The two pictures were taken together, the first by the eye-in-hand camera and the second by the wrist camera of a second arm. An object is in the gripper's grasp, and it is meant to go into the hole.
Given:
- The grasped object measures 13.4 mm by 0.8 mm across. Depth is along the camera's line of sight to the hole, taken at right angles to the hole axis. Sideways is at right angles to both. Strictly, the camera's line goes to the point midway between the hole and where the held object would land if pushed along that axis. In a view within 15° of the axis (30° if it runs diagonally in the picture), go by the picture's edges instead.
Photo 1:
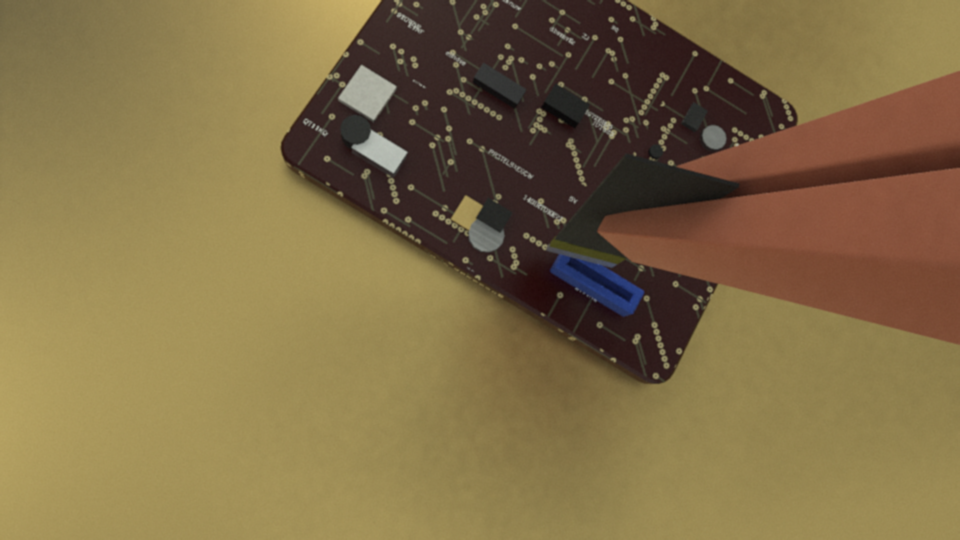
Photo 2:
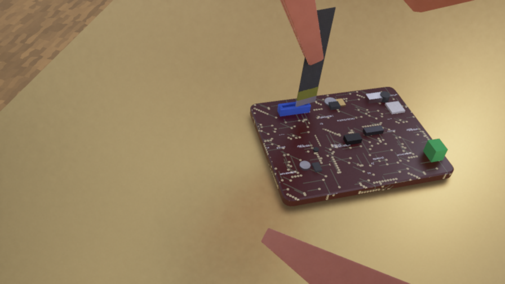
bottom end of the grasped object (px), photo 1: [579, 257]
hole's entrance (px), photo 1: [600, 279]
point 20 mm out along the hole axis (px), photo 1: [639, 260]
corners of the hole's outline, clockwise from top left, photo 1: [572, 256], [634, 294], [629, 302], [567, 264]
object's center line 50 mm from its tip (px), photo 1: [664, 185]
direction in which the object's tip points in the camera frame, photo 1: [-0.06, 0.16, 0.99]
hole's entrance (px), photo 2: [294, 104]
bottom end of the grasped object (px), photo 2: [305, 103]
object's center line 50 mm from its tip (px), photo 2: [322, 21]
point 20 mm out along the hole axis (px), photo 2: [298, 75]
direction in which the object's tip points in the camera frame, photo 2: [-0.09, 0.76, 0.64]
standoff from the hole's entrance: 0.7 mm
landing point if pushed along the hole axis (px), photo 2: [305, 104]
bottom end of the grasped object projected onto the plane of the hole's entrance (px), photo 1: [578, 257]
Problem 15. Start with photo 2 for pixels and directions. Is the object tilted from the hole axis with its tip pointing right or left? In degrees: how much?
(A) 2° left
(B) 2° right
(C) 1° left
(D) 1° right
A
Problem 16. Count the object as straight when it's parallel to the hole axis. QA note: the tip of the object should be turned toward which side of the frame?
Right
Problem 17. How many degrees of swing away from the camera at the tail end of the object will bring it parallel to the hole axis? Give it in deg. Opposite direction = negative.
-5
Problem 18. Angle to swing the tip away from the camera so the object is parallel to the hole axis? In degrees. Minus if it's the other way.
+5
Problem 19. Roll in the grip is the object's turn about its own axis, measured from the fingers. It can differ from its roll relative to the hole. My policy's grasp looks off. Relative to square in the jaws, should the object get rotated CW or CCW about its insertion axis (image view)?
CW
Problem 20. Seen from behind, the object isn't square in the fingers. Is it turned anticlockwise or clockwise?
anticlockwise
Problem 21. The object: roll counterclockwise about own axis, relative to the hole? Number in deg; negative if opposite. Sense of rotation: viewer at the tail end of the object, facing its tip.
+16
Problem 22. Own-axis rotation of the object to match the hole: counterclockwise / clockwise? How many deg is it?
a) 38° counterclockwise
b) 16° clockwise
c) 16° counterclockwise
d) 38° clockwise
b
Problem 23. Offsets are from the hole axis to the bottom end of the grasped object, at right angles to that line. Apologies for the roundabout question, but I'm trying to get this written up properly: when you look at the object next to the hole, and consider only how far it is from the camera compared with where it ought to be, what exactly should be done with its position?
Move it closer to the camera
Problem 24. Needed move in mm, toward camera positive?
1.2 mm
